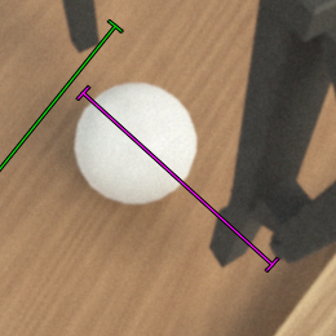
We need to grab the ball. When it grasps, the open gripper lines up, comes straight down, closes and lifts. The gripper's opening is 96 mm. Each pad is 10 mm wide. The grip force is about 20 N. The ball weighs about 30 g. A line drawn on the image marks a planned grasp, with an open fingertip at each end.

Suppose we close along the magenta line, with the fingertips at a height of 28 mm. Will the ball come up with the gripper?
Yes
